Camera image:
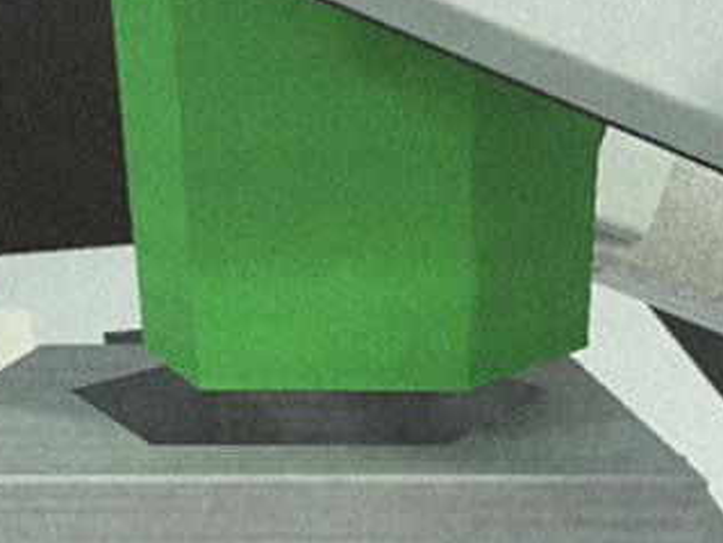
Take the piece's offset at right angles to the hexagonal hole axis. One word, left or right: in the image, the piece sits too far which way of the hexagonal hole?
right
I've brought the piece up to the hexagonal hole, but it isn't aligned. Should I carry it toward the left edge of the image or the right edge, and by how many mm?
The left edge, 3.6 mm
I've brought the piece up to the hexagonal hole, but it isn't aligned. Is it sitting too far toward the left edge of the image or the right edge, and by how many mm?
The right edge, 3.6 mm
